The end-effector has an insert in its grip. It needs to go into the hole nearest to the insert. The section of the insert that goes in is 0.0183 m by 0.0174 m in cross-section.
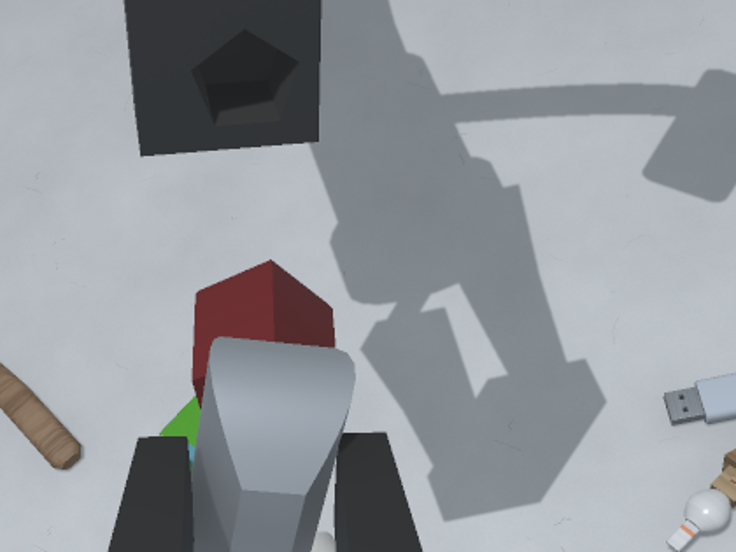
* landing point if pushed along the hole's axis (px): [209, 84]
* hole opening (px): [246, 82]

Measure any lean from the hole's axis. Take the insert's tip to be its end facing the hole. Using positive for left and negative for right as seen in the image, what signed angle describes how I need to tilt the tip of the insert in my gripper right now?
7.3°

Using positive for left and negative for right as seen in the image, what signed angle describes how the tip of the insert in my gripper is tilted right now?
-7.3°

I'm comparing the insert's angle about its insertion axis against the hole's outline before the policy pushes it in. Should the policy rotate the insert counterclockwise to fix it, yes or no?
Yes.

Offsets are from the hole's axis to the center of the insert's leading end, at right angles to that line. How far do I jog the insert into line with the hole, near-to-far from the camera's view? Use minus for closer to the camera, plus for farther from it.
+1 mm

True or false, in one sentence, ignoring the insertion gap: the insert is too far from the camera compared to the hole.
False, it is not too far from the camera.

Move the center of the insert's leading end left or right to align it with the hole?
right

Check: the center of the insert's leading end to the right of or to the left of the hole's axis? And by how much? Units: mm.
6 mm left
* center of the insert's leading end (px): [261, 313]
